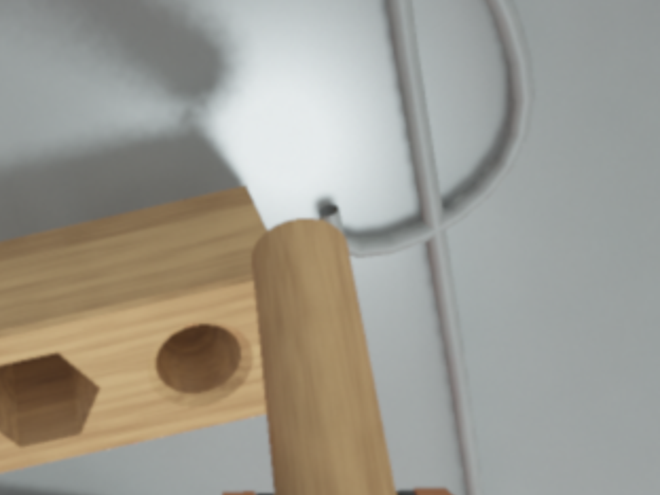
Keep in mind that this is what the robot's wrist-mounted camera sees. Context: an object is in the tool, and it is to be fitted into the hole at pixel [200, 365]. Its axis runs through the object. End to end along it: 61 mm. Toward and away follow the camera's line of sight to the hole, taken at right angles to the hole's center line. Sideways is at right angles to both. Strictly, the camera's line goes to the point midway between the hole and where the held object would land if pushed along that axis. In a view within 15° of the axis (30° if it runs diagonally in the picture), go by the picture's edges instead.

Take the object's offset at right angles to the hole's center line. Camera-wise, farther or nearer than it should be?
Nearer
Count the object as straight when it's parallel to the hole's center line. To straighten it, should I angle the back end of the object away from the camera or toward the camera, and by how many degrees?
Toward the camera, 4 degrees
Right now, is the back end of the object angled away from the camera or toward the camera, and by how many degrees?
Away from the camera, 4 degrees
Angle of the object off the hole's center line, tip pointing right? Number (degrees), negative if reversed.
11
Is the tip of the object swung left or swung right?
It's swung right.
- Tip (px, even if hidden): [298, 247]
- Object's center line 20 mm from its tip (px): [311, 338]
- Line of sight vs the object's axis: 40°
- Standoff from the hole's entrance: 0.0024 m
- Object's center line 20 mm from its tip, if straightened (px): [335, 323]
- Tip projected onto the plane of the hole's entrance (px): [294, 239]
